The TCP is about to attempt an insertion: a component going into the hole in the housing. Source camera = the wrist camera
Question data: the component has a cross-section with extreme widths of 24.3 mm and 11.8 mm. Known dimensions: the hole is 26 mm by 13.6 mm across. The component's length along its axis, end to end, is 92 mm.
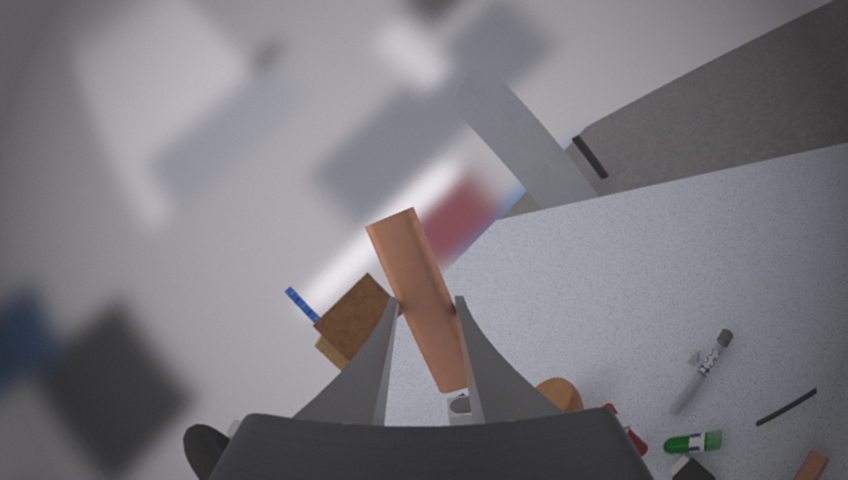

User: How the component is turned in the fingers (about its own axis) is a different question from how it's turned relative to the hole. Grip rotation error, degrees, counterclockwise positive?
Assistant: -7°
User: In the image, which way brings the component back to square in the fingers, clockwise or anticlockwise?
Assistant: anticlockwise
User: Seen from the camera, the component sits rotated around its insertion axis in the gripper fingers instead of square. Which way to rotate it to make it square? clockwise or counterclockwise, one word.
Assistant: counterclockwise
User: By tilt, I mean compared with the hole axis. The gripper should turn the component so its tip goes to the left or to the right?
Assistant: So the tip goes to the left.
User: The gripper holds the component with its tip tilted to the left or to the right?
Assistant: The tip is tilted to the right.
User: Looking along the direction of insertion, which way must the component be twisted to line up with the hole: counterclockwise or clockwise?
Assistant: counterclockwise
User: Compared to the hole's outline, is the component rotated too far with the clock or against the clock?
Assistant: with
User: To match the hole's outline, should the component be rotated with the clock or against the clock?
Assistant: against
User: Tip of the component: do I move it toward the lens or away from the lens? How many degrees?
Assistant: Away from the lens, 5°
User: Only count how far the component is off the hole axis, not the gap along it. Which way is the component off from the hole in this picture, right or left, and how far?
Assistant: Left, 5.2 mm
